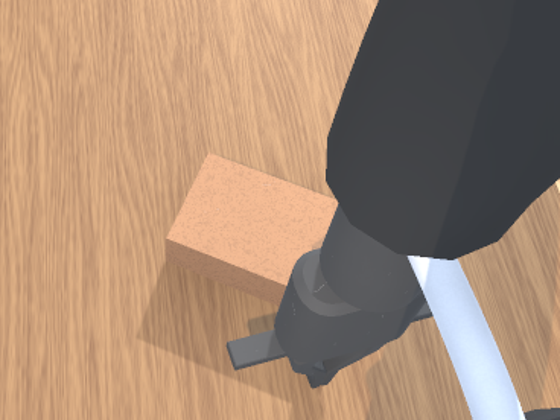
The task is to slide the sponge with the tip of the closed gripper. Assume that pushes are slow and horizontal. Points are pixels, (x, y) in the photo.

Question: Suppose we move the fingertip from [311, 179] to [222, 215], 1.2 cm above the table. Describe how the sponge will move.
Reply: It slides, and turns counterclockwise by about 30° (seen from above).
